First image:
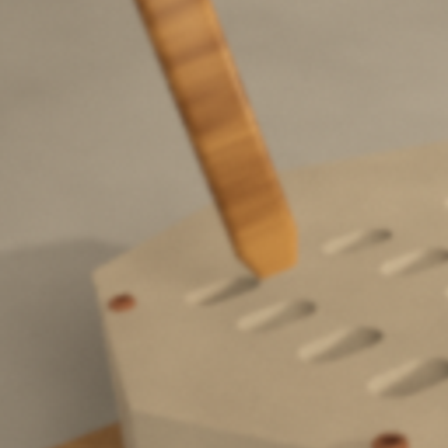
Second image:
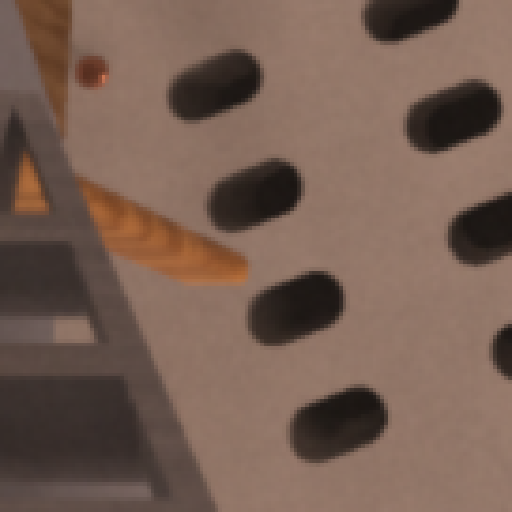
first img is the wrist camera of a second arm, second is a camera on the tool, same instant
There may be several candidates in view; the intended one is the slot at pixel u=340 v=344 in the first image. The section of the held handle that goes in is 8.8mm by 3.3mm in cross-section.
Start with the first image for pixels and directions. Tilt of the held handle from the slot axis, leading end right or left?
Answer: right
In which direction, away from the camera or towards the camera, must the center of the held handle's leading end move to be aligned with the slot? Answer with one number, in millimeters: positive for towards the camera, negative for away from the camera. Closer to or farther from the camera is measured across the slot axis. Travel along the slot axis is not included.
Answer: +2.9
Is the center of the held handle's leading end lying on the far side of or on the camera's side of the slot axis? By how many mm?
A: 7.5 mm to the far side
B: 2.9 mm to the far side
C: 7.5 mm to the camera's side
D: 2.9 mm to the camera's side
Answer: B
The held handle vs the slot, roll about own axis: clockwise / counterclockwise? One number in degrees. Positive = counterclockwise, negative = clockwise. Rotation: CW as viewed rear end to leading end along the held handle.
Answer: -22
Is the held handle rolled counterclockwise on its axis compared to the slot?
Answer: no
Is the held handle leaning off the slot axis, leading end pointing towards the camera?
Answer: yes
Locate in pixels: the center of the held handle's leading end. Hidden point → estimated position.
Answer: (277, 272)
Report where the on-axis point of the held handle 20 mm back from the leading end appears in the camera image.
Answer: (220, 125)
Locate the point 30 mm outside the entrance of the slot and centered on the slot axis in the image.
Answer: (322, 116)
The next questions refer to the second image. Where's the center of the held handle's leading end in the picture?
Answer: (227, 275)
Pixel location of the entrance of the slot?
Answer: (295, 308)
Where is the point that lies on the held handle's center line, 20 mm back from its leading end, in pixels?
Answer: (152, 241)
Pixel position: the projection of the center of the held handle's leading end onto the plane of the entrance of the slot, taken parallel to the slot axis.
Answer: (242, 269)
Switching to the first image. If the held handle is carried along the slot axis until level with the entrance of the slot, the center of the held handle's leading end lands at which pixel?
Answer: (285, 340)
